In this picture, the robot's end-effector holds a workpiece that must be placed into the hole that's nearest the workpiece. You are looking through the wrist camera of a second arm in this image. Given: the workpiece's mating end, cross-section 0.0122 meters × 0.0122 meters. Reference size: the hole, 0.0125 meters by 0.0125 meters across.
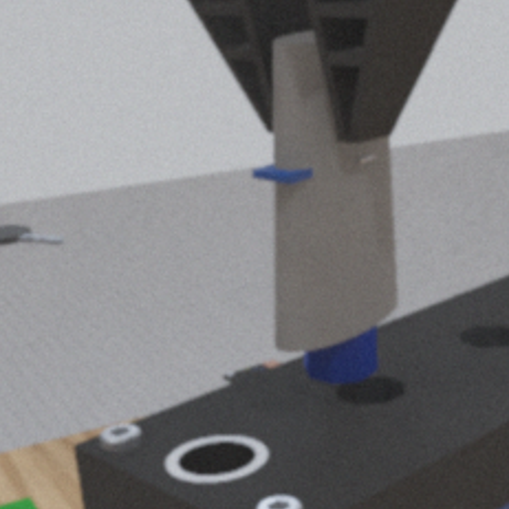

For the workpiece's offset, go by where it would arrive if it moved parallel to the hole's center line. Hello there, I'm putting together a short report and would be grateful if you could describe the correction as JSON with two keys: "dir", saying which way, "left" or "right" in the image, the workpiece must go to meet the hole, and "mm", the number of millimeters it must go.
{"dir": "right", "mm": 5.0}
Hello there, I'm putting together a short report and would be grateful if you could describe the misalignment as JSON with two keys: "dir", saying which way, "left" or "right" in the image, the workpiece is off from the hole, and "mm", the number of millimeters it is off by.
{"dir": "left", "mm": 5.0}
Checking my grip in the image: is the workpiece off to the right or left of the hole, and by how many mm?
Left, 5.0 mm
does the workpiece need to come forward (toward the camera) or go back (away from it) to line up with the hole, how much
back, 3.7 mm
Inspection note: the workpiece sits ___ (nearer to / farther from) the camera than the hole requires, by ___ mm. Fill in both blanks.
Nearer to, 3.7 mm
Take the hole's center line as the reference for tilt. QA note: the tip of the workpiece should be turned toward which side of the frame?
Right
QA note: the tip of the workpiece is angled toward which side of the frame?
Left
